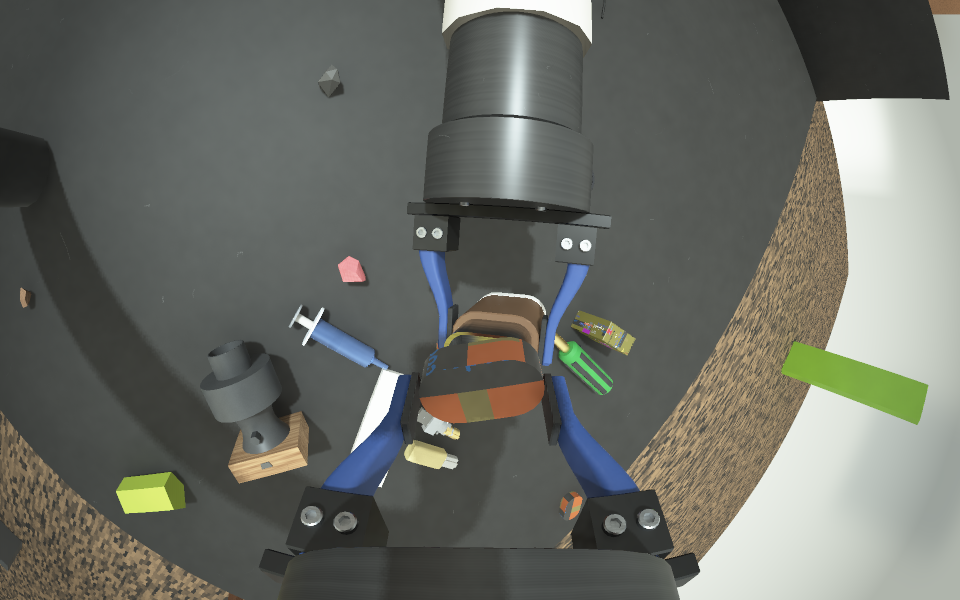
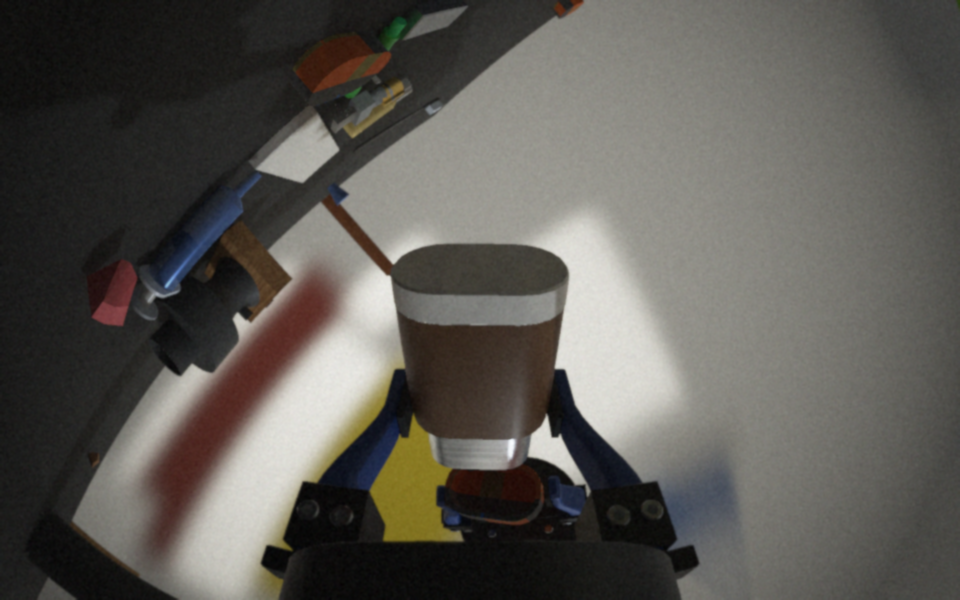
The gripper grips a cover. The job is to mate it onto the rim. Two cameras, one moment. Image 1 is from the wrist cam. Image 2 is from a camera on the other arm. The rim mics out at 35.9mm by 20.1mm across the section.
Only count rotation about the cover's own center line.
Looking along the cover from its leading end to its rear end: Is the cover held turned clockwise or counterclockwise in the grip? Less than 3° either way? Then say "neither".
clockwise
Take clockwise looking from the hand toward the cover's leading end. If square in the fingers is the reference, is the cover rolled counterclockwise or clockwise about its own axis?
counterclockwise
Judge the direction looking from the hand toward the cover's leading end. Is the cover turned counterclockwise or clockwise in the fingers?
counterclockwise
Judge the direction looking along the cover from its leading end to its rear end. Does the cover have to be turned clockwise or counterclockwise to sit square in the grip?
counterclockwise
